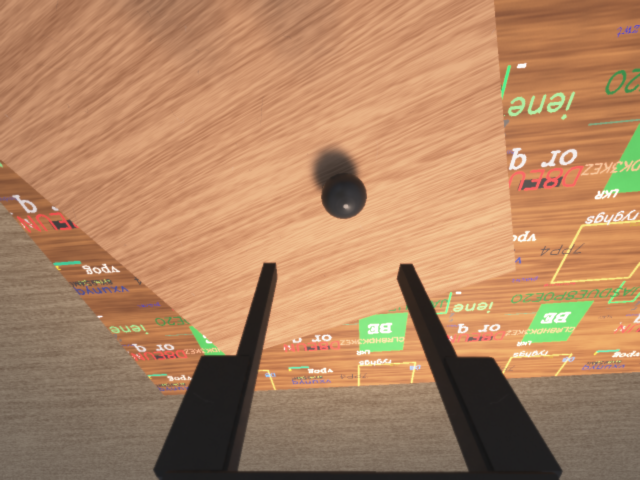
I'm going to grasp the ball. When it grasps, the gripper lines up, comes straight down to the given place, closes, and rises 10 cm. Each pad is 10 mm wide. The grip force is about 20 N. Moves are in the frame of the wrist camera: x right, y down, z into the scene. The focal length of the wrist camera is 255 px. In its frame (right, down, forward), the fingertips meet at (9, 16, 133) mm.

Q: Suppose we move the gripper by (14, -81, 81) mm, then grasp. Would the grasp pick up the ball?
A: No
